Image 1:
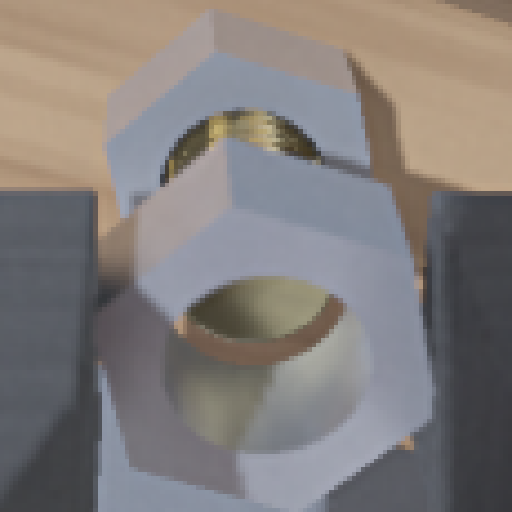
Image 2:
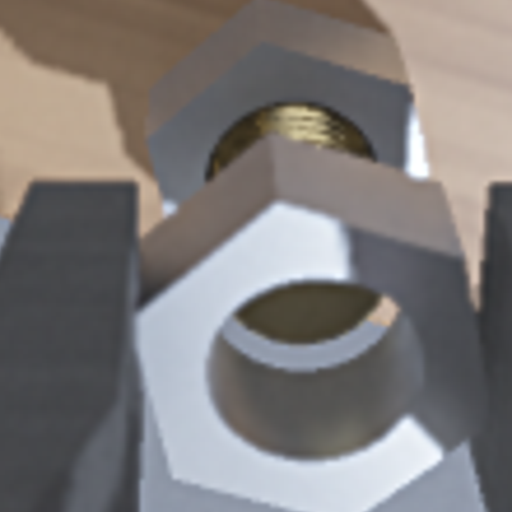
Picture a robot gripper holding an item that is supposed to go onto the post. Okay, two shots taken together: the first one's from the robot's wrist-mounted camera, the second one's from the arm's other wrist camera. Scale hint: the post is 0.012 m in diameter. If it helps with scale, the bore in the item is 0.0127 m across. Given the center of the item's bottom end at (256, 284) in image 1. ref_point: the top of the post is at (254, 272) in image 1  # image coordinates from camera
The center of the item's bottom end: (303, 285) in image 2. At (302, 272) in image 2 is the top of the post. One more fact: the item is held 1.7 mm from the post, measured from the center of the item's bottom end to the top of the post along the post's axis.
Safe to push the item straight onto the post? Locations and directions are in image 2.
Yes. It's lined up and straight, so slide it straight on.
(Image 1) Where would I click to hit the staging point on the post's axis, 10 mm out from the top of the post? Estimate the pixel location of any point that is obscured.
(263, 350)
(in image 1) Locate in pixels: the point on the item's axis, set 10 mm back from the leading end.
(266, 365)
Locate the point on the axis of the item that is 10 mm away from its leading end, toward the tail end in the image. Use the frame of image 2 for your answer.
(314, 370)
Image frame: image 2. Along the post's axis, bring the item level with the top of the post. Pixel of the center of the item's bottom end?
(302, 272)
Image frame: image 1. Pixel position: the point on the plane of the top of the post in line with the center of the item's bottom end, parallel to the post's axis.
(254, 272)
